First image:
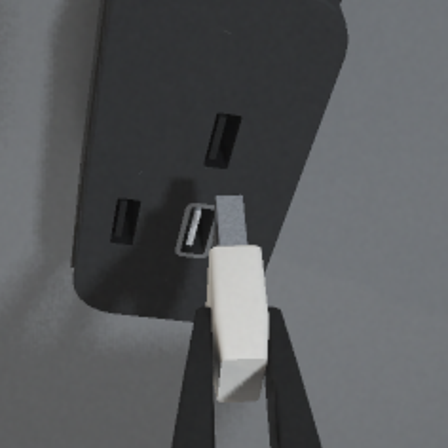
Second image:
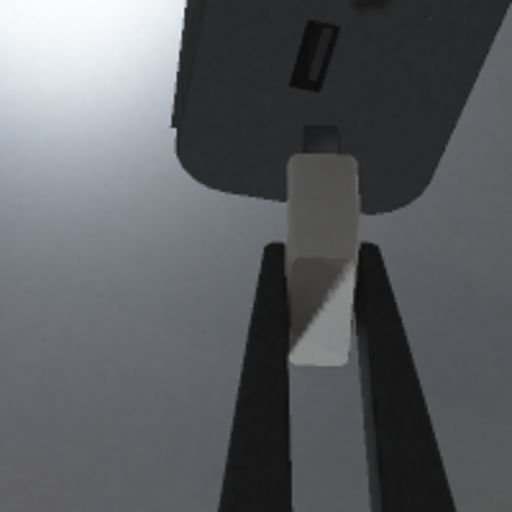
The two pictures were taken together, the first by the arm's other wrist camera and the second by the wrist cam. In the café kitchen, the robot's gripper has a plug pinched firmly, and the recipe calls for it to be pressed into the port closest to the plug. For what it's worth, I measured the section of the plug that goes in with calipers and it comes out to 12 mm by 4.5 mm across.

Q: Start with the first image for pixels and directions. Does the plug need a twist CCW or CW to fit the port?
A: It needs an 11° twist CW.

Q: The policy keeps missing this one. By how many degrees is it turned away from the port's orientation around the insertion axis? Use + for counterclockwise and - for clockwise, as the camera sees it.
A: 11°

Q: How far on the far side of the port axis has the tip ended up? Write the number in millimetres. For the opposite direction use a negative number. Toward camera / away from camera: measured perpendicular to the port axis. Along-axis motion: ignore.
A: -0.5

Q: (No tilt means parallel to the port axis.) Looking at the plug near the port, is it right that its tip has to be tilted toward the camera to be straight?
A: No
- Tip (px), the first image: (227, 216)
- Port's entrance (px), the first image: (222, 141)
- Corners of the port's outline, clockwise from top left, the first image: (217, 112), (242, 116), (227, 169), (203, 166)
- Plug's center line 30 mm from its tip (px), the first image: (240, 374)
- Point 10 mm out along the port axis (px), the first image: (225, 174)
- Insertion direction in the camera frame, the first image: [-0.03, -0.74, 0.67]
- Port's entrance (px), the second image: (314, 57)
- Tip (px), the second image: (319, 164)
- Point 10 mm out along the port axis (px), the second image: (314, 102)
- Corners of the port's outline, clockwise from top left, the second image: (307, 19), (341, 25), (320, 92), (288, 86)
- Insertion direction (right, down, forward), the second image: [0.03, -0.75, 0.66]
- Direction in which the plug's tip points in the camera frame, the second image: [0.04, -0.59, 0.81]
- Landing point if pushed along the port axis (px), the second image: (317, 59)
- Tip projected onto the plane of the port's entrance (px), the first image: (219, 140)
